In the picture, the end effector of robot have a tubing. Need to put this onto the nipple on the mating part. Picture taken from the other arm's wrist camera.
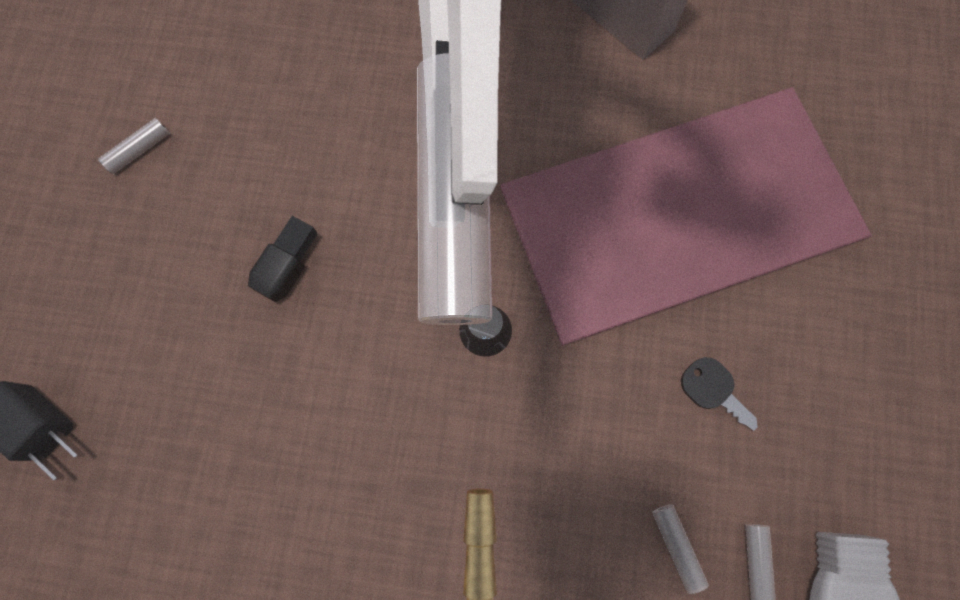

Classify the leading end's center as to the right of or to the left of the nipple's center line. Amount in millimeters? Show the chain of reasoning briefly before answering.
Leading end at [455, 321], nipple at [480, 491]
Gap along the axis ≈ 22.2 mm
Pushed straight on, it lands at [454, 487]
Its miss has a component of 25.2 px to the left
Scale that way ≈ 7.57 px/mm
Offset = 25.2 / 7.57 = 3.3 mm
Answer: Left, 3.3 mm
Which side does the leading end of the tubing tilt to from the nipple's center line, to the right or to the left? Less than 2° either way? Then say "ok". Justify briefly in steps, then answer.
Leading end at [455, 321]
10 mm back along its center line: [454, 249]
If it were straight, that would be at [455, 248]
The difference has a component of 1.3 px to the left
At about 7.23 px/mm, that's 1.3 / 7.23 = 0.2 mm
Its rear end leans asin(0.2 / 10) = 1° that way, so its leading end points to the right
Answer: ok
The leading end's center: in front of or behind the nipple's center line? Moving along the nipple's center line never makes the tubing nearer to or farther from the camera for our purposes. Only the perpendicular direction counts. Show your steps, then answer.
Leading end at [455, 321], nipple at [480, 491]
Gap along the axis ≈ 22.2 mm
Pushed straight on, it lands at [454, 487]
Its miss has a component of 4.2 px away from the viewer
Scale that way ≈ 1.69 px/mm
Offset = 4.2 / 1.69 = 2.5 mm
Answer: Behind
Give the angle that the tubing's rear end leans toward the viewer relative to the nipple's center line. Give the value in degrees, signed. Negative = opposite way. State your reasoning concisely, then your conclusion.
If it were straight, the tubing would be seen about 92° from end-on
It's seen about 96° from end-on
Its rear end leans 96 - 92 = 4° away from the viewer, so its leading end points toward the viewer
Answer: -4
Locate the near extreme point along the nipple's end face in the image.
[480, 494]
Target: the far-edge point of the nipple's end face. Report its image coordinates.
[479, 488]
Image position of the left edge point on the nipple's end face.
[466, 491]
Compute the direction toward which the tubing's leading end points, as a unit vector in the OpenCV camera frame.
[0.02, 0.99, -0.14]
